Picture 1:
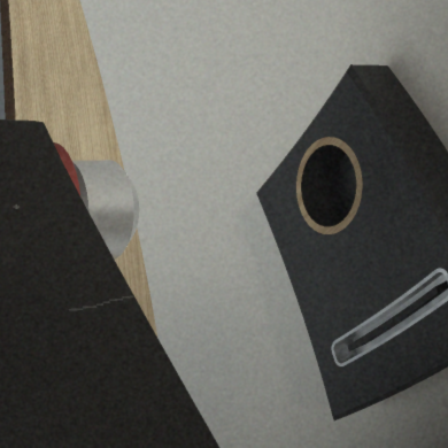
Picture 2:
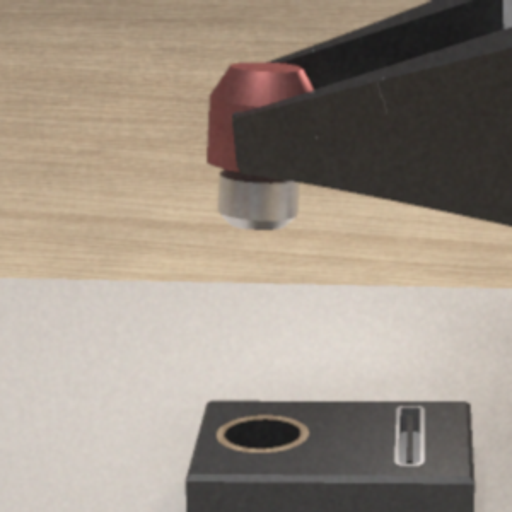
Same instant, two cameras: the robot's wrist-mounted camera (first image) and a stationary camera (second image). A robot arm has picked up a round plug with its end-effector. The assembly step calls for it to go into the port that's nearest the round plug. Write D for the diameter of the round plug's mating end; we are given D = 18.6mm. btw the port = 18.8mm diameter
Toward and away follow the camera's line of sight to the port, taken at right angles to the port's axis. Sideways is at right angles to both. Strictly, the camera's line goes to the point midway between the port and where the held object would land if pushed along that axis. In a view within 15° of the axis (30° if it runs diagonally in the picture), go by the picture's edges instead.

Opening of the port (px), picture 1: (327, 185)
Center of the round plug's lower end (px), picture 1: (120, 209)
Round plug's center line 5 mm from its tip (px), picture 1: (96, 210)
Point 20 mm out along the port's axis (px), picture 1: (263, 194)
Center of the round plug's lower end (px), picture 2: (256, 224)
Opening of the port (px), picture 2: (262, 433)
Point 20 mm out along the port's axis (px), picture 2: (260, 356)
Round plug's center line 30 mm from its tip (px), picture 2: (264, 93)
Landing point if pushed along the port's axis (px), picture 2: (263, 435)
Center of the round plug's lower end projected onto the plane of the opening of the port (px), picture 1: (325, 188)
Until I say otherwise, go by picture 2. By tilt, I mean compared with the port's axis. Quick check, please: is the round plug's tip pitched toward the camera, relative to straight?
Yes
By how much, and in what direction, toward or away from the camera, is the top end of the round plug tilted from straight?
5° away from the camera
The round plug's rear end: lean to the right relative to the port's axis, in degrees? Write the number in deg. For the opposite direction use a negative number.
+5
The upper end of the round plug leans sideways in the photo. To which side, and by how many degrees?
Right, 5°
